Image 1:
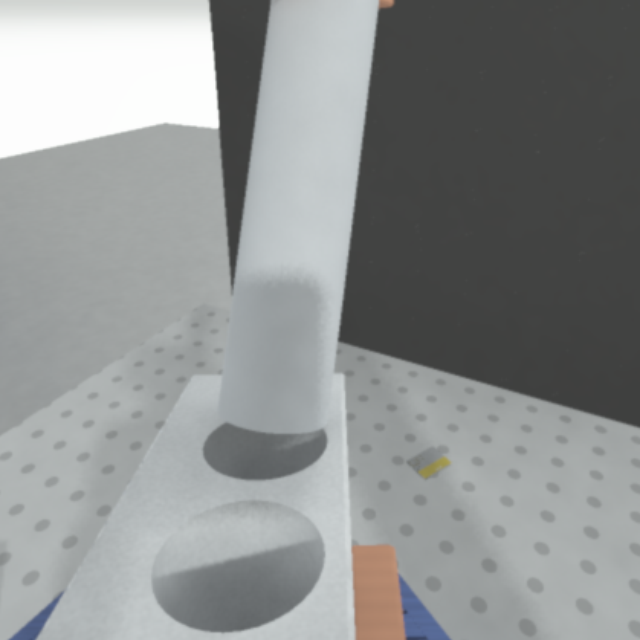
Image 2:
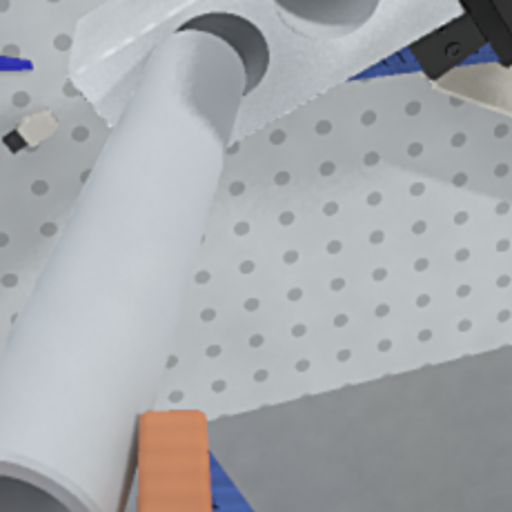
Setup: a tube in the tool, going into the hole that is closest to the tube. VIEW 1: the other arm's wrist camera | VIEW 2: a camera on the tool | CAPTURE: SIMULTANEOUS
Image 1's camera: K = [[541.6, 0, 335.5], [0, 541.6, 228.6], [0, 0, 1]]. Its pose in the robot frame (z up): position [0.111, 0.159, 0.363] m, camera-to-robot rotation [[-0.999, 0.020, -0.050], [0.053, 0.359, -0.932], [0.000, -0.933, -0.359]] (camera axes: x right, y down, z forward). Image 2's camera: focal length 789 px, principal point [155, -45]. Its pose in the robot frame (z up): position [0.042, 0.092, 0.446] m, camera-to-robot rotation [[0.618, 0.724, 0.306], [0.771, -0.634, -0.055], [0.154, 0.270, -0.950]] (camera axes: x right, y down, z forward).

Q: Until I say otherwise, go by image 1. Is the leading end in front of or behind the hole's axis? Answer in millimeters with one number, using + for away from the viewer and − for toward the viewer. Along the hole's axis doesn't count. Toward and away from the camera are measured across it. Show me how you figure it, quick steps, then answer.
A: Image 1: leading end at [273, 414], hole at [266, 442]
Image 2: leading end at [197, 73], hole at [216, 58]
Let g be the gap along the axis, d the offset away from image 1's camera, and s the offset to the right in image 1
s ≈ 1.5 mm
In image 1 it looks 4.8 mm out along the axis: 0.86 g + 0.51 d = 4.8
In image 2 it looks -4.7 mm across the axis (right is positive): -0.82 d - 0.57 s = -4.7
Solving: g = 2.8 mm, d = 4.7 mm
=> 4.7
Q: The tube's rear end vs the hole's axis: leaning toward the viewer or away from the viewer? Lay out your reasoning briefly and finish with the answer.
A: If it were straight, the tube would be seen about 62° from end-on
It's seen about 73° from end-on
Its rear end leans 73 - 62 = 11° away from the viewer, so its leading end points toward the viewer
=> Away
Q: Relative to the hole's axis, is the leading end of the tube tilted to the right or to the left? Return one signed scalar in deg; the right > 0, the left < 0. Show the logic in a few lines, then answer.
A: Leading end at [273, 414]
50 mm back along its center line: [305, 162]
If it were straight, that would be at [264, 156]
The difference has a component of 42.5 px to the right
At about 5.29 px/mm, that's 42.5 / 5.29 = 8.0 mm
Its rear end leans asin(8.0 / 50) = 9° that way, so its leading end points to the left
=> -9
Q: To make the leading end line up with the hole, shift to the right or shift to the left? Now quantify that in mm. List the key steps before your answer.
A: Leading end at [273, 414], hole at [266, 442]
Gap along the axis ≈ 2.8 mm
Pushed straight in, it lands at [273, 428]
Its miss has a component of 8.1 px to the right
Scale that way ≈ 5.28 px/mm
Offset = 8.1 / 5.28 = 1.5 mm
=> 1.5 mm left
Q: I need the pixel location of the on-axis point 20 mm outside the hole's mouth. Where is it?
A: [262, 340]
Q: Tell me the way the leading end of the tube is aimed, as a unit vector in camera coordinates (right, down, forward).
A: [-0.12, 0.99, -0.05]
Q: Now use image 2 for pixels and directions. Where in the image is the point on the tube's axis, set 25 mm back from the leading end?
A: [169, 142]
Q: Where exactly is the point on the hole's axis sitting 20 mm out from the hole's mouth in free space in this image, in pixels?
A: [223, 110]
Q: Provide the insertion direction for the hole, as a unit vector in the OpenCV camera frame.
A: [0.00, -0.39, 0.92]
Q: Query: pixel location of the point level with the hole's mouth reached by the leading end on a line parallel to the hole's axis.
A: [196, 66]
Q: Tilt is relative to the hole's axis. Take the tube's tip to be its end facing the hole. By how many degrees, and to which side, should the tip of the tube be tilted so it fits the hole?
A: 15° to the left
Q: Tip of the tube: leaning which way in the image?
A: Right
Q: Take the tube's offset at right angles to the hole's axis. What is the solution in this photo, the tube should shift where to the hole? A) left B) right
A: B
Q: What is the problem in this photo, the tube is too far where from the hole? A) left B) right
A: A
